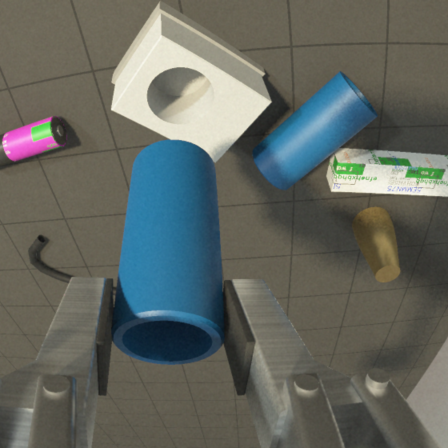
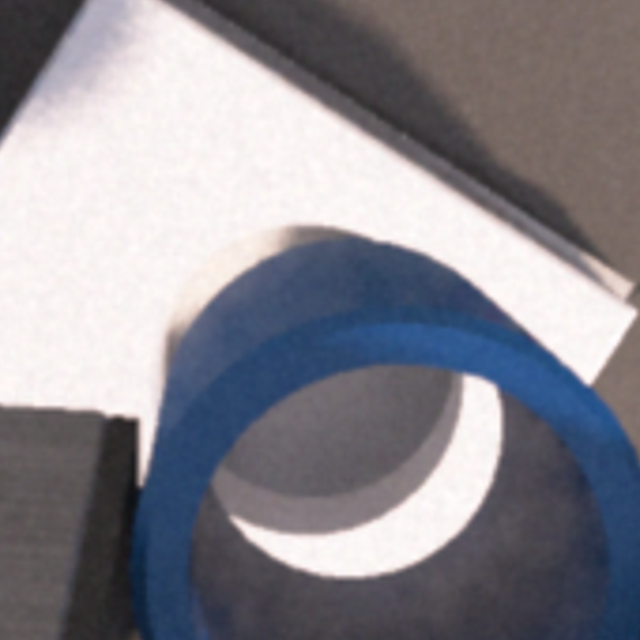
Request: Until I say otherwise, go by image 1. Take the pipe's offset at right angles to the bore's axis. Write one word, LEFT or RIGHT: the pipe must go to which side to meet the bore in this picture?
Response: RIGHT

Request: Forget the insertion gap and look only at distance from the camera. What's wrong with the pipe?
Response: Too far from the camera.

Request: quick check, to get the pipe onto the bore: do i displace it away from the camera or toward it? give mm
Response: toward the camera, 1.3 mm

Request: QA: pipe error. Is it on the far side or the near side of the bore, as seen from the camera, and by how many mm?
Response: Far side, 1.3 mm

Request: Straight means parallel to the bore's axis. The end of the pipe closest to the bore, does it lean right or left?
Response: It leans right.

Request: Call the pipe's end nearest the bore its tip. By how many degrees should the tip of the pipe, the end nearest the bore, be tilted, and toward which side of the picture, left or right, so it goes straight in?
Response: 2° to the left
